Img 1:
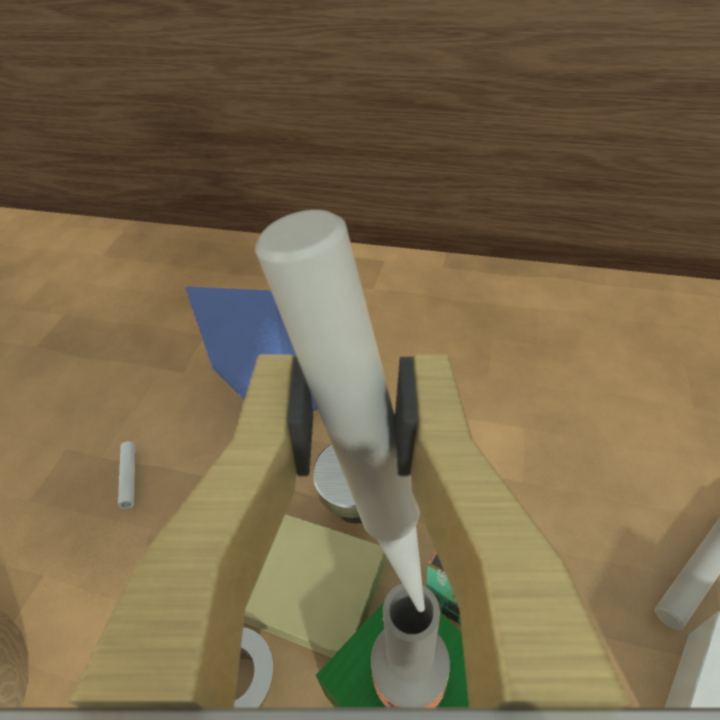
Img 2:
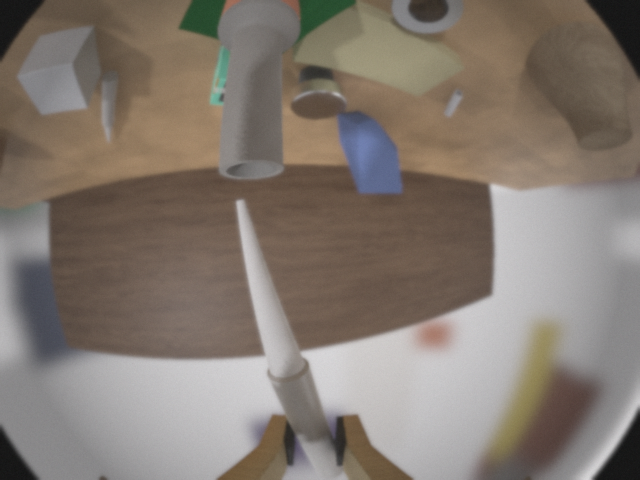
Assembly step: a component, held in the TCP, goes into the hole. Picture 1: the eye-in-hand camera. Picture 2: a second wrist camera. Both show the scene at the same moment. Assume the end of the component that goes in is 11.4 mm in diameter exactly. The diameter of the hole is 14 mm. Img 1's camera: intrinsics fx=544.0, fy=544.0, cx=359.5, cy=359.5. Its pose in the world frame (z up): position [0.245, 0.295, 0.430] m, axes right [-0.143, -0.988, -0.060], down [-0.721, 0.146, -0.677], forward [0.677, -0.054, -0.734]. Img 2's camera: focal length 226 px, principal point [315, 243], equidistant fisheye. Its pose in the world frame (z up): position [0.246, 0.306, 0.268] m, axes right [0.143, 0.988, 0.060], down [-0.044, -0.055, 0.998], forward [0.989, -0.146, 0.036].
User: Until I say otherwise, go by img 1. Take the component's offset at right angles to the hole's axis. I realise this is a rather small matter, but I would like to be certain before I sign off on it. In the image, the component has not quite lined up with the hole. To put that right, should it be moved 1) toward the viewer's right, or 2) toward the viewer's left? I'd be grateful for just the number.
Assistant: 2

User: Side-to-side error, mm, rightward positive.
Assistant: 3 mm

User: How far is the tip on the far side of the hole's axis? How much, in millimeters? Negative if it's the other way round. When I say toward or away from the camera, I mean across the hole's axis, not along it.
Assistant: -2

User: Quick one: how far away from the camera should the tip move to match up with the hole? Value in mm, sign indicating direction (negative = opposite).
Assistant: 2

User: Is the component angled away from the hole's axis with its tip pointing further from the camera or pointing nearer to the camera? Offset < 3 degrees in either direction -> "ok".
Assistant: Nearer

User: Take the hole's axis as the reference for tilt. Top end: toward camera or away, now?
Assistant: away

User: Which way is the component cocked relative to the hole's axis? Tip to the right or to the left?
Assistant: Right

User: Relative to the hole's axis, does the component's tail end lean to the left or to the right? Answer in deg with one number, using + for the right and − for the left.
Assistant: -9

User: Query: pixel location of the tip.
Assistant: [420, 607]

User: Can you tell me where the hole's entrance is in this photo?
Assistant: [411, 610]

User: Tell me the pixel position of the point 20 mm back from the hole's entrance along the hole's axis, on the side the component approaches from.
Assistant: [411, 587]

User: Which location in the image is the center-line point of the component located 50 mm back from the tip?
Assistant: [391, 518]

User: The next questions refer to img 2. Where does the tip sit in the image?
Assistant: [240, 200]

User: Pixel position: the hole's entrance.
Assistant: [251, 170]

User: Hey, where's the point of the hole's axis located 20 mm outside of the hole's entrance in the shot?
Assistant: [254, 243]

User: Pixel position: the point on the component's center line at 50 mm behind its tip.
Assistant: [286, 364]

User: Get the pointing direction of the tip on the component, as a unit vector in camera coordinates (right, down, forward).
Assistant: [-0.21, -0.97, -0.13]

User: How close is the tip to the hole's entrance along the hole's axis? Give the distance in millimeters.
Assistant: 8 mm

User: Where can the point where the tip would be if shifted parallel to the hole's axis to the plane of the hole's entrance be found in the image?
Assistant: [240, 170]

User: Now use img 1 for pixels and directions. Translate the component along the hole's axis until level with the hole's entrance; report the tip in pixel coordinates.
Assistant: [420, 617]
